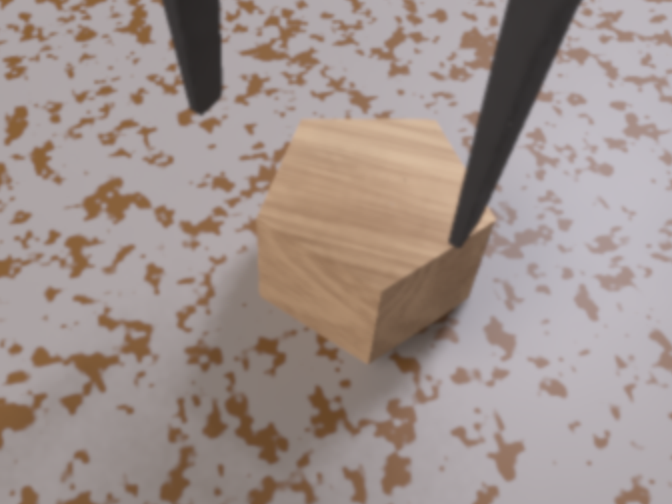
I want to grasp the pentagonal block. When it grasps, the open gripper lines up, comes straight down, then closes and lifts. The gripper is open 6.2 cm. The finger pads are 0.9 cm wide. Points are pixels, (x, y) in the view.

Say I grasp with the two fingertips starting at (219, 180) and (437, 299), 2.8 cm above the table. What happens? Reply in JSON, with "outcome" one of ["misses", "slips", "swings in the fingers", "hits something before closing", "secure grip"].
{"outcome": "secure grip"}
